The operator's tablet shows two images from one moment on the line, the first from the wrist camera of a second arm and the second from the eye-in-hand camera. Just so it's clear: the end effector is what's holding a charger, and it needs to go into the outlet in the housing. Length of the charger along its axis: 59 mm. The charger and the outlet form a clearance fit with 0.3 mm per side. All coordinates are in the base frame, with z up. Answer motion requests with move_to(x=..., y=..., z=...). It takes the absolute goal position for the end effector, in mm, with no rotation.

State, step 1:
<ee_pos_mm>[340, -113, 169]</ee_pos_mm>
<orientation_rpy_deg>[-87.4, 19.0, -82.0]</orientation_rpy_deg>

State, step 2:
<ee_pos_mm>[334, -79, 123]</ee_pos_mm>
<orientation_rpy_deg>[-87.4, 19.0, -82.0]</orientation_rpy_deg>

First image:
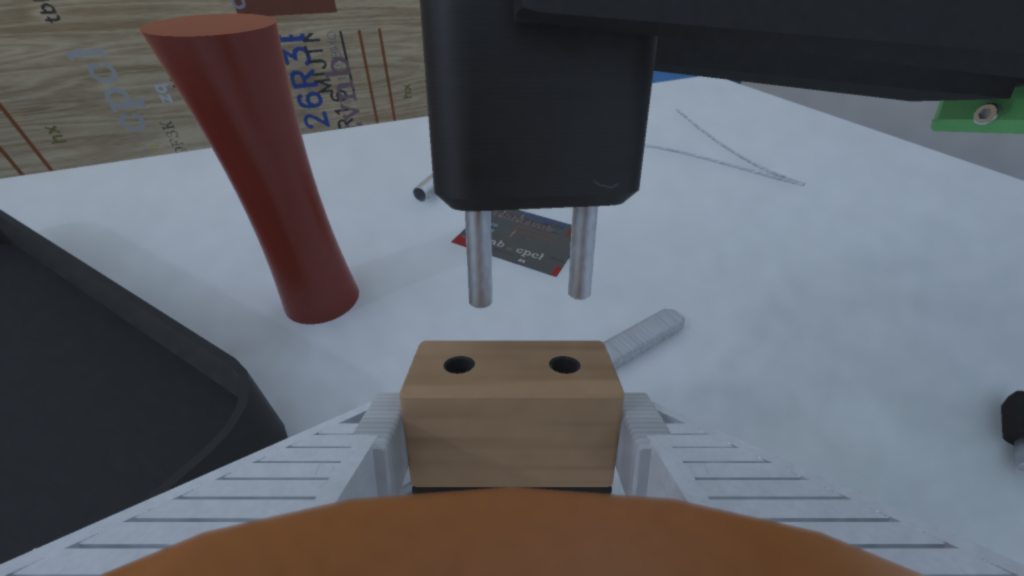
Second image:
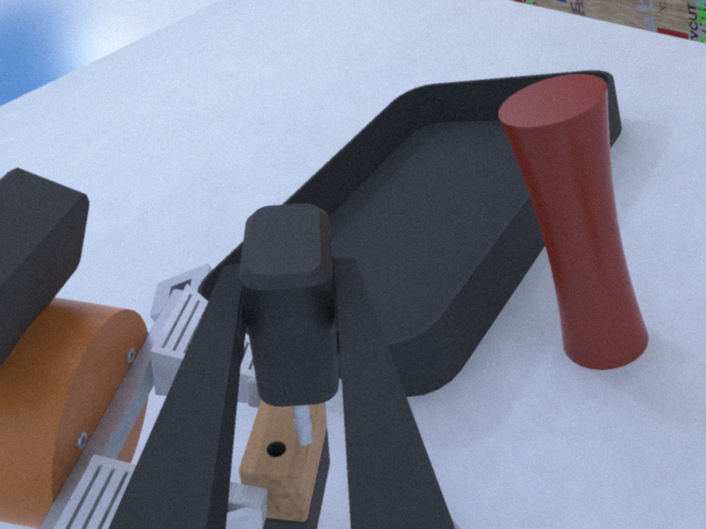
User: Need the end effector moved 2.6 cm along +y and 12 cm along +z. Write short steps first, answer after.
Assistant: Now at [334, -79, 123]
Move by [0, 26, 120]
x: 334 + 0 = 334
y: -79 + 26 = -53
z: 123 + 120 = 243
=> move_to(x=334, y=-53, z=243)
